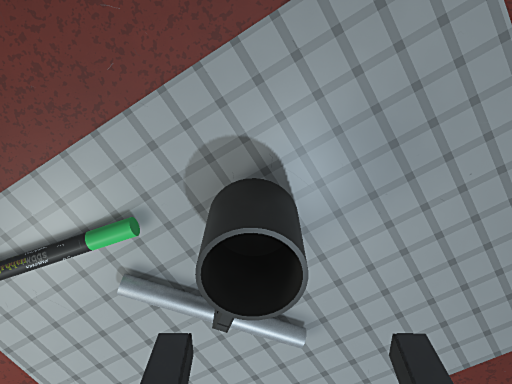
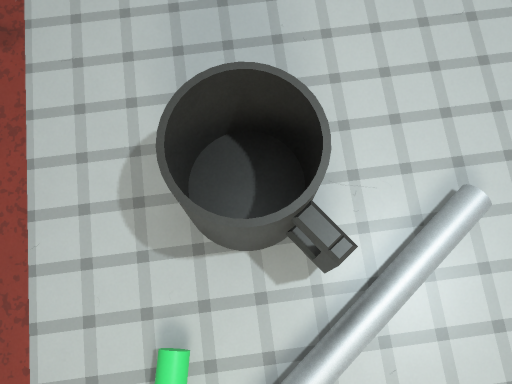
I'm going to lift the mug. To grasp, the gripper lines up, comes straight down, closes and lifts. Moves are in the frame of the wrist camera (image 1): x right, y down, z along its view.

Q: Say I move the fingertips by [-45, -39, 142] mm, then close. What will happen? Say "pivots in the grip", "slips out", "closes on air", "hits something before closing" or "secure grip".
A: hits something before closing

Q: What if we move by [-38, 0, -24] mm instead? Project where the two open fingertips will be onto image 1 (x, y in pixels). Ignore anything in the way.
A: [34, 378] and [274, 379]

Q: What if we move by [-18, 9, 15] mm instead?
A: [149, 354] and [327, 354]

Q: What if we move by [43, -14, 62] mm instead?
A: [303, 265] and [439, 265]

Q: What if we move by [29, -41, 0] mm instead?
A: [282, 219] and [480, 218]

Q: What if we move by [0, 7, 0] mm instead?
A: [192, 366] and [390, 367]

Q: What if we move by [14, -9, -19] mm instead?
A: [232, 335] and [463, 335]
